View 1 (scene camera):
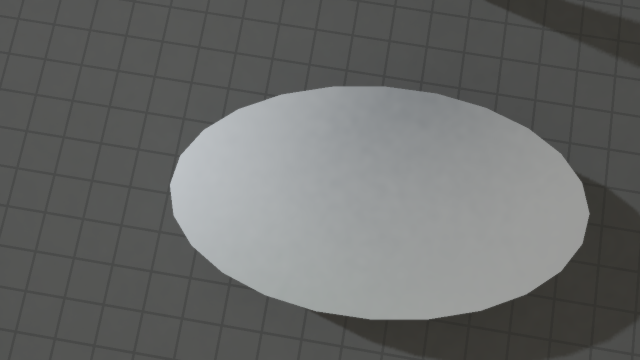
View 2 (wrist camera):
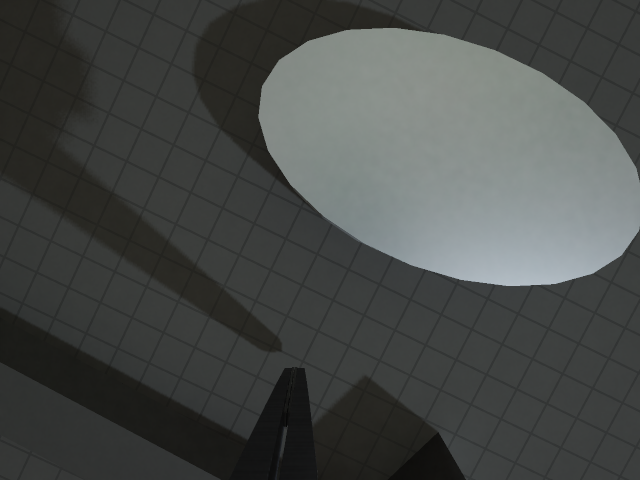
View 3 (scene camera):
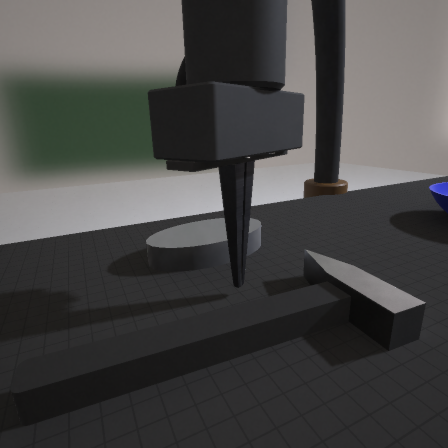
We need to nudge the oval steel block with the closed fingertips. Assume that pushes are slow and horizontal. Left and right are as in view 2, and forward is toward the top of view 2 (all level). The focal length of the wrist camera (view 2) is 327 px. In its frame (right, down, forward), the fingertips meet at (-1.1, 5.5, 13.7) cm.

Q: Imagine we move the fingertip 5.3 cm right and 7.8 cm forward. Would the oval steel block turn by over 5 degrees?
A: No

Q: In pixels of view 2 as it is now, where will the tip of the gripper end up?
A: (423, 183)

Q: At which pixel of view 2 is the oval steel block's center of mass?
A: (439, 166)
